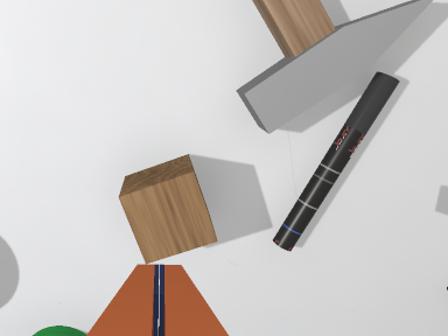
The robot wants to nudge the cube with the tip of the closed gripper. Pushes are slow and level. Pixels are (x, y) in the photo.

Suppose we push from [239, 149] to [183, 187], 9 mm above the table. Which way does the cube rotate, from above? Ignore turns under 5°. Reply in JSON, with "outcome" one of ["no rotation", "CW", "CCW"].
{"outcome": "no rotation"}
